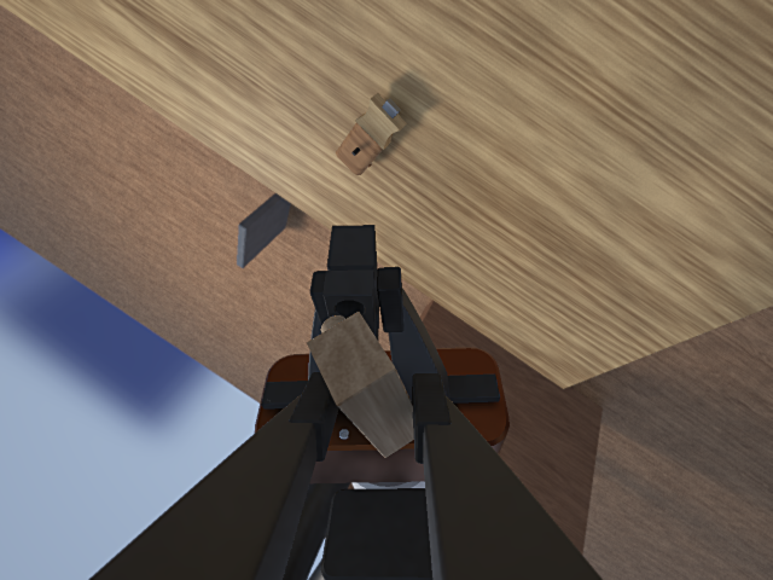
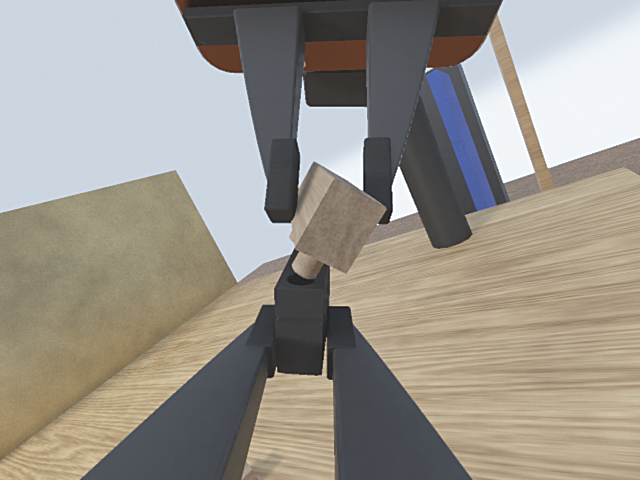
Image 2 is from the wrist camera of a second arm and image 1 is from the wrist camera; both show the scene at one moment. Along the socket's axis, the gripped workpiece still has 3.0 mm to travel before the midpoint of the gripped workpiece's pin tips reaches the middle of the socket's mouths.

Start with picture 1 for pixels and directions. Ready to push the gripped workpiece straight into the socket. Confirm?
No. Swing the gripped workpiece's rear end 27.6 degrees to the left and 9.2 degrees away from the viewer, pivoting on its leading end. Roll it 12.2 degrees clockwise, as seen from its rear end. Move the gripped workpiece 2 mm to the right and 2 mm toward the viewer. Then slide it straight in.

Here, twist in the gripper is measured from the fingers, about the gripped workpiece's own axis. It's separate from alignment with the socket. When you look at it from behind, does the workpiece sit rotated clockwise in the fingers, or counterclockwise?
counterclockwise

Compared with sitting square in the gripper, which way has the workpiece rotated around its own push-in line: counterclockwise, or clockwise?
It has rotated counterclockwise, by 13.6 degrees.
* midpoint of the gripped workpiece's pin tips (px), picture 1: (347, 346)
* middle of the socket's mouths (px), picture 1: (354, 334)
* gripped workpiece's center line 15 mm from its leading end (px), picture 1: (367, 382)
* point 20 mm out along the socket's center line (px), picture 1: (350, 394)
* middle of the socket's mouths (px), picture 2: (307, 262)
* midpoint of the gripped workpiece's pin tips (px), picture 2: (299, 255)
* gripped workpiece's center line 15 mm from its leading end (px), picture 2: (321, 216)
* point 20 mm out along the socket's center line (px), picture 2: (307, 204)
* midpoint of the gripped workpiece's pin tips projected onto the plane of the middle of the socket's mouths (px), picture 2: (299, 264)
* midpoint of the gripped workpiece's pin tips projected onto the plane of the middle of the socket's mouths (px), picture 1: (347, 338)
